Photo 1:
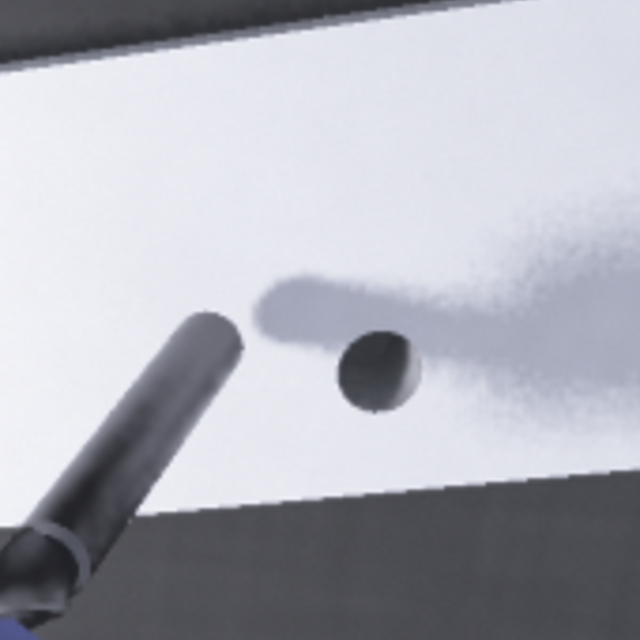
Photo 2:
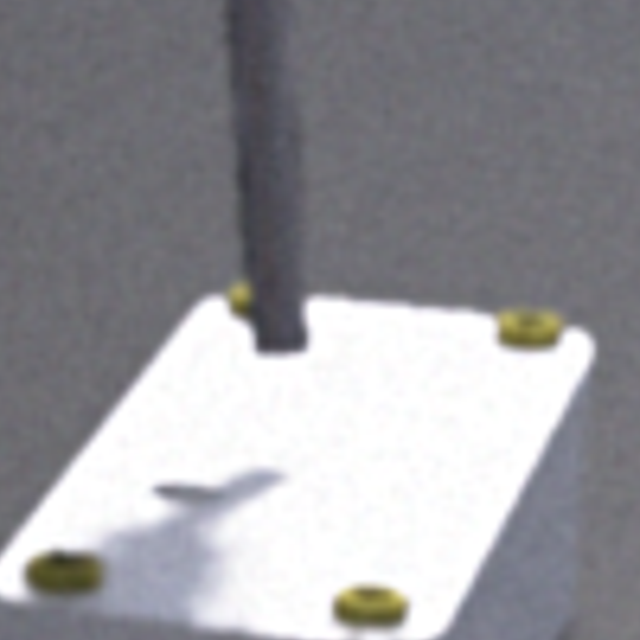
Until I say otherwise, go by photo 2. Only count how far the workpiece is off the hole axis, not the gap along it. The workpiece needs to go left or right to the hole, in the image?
Left
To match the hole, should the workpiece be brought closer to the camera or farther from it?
Closer
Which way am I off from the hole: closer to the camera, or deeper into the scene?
Deeper into the scene.
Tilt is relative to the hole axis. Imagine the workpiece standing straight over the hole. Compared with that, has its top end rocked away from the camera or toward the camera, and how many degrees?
Away from the camera, 20.0 degrees.
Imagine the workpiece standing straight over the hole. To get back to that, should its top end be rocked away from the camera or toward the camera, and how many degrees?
Toward the camera, 20.0 degrees.
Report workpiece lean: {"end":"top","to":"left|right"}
{"end":"top","to":"left"}
